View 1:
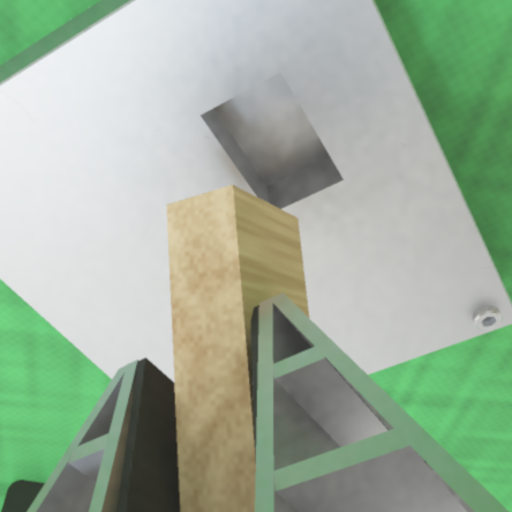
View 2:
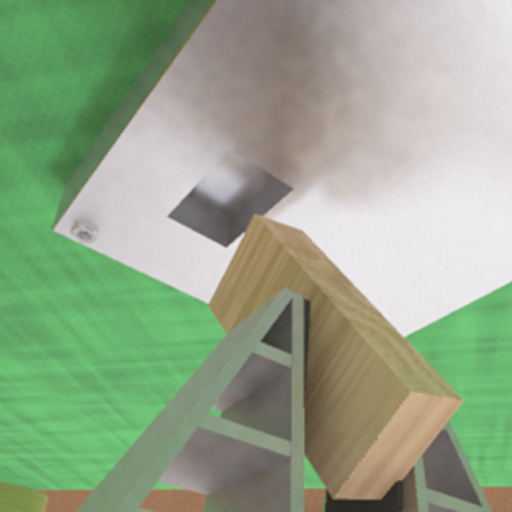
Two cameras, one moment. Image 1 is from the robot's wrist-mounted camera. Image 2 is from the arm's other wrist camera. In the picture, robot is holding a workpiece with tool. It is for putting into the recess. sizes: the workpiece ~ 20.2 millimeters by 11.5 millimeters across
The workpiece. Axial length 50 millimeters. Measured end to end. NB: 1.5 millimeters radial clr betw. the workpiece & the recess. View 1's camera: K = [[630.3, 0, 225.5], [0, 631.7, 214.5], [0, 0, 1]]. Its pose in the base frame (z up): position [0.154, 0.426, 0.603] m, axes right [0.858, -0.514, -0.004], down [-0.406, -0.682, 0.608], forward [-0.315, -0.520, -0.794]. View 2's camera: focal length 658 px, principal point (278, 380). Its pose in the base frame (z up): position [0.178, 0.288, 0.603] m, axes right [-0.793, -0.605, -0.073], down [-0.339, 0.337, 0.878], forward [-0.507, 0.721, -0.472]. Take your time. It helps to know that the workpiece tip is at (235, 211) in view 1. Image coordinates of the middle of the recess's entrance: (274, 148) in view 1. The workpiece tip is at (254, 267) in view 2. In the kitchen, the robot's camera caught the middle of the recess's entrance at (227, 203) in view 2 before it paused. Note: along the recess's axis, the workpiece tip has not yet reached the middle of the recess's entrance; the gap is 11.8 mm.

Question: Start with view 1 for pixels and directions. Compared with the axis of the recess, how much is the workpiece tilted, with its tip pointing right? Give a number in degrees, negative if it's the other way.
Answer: -2

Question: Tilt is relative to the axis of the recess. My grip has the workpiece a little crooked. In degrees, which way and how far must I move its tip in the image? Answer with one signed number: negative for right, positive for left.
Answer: -2°
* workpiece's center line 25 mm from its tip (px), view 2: (315, 344)
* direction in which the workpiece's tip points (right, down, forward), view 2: [-0.43, -0.63, 0.65]
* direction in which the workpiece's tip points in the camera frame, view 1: [-0.07, -0.95, 0.32]
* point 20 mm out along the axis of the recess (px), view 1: (282, 223)
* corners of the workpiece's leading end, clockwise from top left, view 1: (166, 204), (232, 184), (297, 217), (238, 232)
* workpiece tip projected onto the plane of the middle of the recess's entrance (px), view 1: (235, 169)
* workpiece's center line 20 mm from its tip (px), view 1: (246, 341)
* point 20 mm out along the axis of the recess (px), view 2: (215, 286)

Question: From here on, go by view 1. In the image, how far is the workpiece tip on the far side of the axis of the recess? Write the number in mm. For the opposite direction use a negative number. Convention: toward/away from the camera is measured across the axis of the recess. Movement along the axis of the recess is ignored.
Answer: 3.6

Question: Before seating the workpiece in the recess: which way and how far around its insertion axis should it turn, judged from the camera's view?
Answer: clockwise 3°
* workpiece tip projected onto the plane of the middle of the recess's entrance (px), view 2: (260, 221)

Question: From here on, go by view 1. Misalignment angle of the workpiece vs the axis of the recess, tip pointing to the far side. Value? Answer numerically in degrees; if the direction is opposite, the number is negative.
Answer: -34

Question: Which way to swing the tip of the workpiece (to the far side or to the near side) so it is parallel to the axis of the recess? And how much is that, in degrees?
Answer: 34° to the far side
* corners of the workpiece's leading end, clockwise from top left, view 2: (254, 213), (302, 230), (255, 315), (207, 305)

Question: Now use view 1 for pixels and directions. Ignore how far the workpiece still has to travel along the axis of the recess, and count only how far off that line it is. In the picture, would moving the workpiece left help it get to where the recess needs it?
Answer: No

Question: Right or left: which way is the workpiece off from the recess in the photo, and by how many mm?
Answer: Left, 6.8 mm
